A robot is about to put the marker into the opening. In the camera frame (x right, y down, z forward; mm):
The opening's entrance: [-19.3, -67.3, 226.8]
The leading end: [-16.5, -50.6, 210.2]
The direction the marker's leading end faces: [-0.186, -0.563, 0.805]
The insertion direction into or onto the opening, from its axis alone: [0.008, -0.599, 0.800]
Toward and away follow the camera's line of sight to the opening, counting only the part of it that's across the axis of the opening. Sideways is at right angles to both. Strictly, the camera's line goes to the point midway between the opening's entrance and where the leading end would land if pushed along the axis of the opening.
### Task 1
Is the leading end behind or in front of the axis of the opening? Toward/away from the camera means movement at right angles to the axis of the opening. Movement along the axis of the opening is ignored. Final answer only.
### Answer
Behind

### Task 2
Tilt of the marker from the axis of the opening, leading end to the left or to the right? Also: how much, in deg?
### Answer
10 degrees left

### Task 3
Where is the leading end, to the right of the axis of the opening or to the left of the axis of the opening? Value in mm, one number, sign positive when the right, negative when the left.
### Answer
+3.7

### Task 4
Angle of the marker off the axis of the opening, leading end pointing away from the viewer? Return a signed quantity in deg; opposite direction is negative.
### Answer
+4
